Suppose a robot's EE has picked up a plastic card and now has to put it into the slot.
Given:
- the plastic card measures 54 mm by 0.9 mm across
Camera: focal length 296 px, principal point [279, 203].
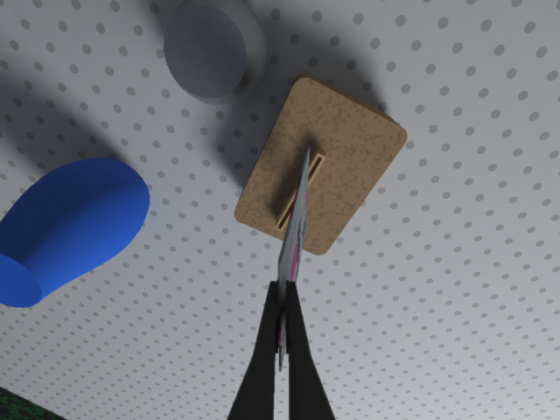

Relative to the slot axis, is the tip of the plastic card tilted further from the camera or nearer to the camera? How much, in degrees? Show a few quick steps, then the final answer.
If it were straight, the plastic card would be seen about 26° from end-on
It's seen about 30° from end-on
Its tail end leans 30 - 26 = 4° further from the camera, so its tip points nearer to the camera
Answer: 4 degrees nearer
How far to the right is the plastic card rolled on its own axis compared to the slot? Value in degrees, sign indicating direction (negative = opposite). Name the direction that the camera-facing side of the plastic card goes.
-25
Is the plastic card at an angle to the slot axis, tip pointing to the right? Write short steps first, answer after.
Tip at [306, 190]
50 mm back along its center line: [294, 250]
If it were straight, that would be at [308, 245]
The difference has a component of 13.2 px to the left
At about 2.43 px/mm, that's 13.2 / 2.43 = 5.4 mm
Its tail end leans asin(5.4 / 50) = 6° that way, so its tip points to the right
Answer: yes
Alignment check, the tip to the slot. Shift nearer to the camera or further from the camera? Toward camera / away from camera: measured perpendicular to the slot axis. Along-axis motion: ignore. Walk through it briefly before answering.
Tip at [306, 190], slot at [298, 195]
Gap along the axis ≈ 15.0 mm
Pushed straight in, it lands at [306, 179]
Its miss has a component of 15.8 px nearer to the camera
Scale that way ≈ 1.48 px/mm
Offset = 15.8 / 1.48 = 10.7 mm
Answer: further
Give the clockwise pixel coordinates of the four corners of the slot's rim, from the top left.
[318, 156], [322, 158], [280, 229], [277, 227]
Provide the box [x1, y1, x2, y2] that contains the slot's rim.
[277, 156, 322, 229]
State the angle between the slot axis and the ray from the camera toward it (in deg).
27
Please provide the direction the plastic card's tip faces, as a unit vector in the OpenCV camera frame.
[0.18, -0.53, 0.83]
